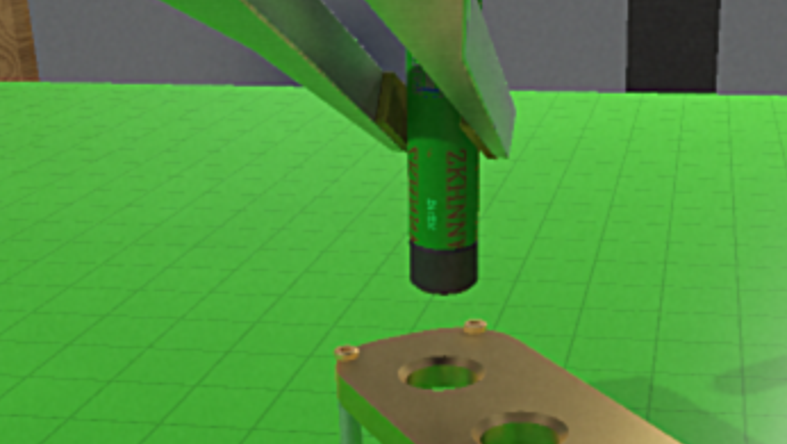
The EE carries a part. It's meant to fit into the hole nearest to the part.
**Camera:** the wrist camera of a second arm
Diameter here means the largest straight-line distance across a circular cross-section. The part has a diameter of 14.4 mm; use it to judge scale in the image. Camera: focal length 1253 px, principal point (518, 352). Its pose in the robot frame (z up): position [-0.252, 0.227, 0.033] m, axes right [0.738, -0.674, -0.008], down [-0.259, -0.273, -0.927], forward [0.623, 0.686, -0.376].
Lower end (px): (444, 282)
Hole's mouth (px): (441, 372)
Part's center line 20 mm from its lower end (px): (443, 192)
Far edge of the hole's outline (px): (441, 358)
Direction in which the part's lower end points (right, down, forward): [-0.03, 0.88, 0.47]
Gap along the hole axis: 19 mm
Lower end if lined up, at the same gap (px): (439, 286)
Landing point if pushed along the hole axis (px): (446, 367)
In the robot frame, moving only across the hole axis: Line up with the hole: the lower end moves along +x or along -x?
-x
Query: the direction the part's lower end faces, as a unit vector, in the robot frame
[0.05, 0.10, -0.99]
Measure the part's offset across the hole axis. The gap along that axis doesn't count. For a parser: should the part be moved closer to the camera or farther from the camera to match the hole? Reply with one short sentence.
It should be moved closer to the camera.
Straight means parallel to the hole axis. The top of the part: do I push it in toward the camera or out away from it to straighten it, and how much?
Out away from the camera, 6 degrees
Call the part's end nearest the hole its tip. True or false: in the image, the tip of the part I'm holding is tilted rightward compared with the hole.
False
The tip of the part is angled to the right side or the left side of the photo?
It is angled to the left side.
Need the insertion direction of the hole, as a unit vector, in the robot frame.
[0.00, 0.00, -1.00]
